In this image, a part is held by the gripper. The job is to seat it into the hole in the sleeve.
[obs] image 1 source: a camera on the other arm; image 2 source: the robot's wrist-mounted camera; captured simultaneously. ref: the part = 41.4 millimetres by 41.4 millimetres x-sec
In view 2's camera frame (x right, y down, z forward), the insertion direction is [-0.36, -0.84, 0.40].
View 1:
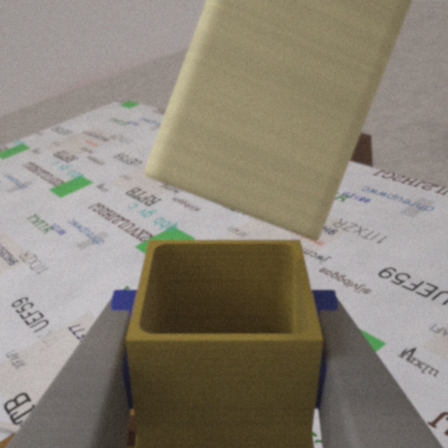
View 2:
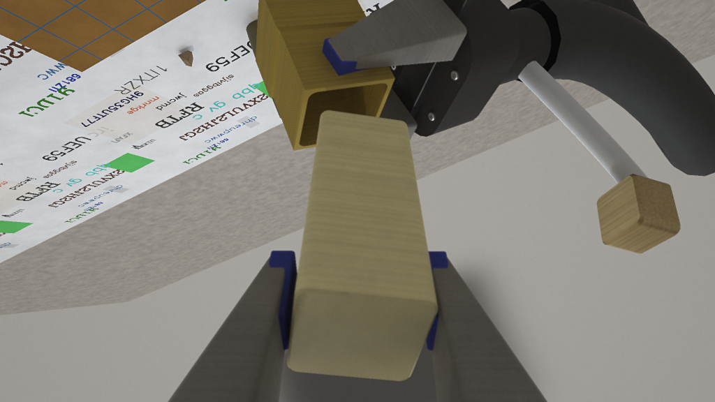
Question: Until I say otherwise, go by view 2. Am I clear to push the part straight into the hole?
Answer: Not yet. Swing the part's tail end 12.9° right and 31.5° farther from the camera, pivoting on its tip. Then push it straight in.
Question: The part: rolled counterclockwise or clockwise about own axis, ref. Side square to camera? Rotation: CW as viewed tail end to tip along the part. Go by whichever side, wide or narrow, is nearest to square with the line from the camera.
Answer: clockwise
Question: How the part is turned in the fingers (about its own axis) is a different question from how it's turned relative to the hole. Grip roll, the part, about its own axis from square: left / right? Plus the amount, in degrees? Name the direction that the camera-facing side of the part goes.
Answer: 8.8° right
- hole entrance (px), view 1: (224, 283)
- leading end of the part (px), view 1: (225, 206)
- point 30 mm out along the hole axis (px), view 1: (224, 182)
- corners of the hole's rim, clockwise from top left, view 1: (155, 243), (293, 243), (312, 334), (136, 334)
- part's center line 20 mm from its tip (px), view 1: (253, 131)
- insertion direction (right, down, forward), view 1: [0.00, 0.86, 0.52]
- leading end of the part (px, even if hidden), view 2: (358, 152)
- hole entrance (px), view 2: (342, 116)
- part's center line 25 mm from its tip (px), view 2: (358, 181)
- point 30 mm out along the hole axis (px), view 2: (363, 163)
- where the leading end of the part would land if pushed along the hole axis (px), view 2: (342, 116)
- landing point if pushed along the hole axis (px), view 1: (224, 283)
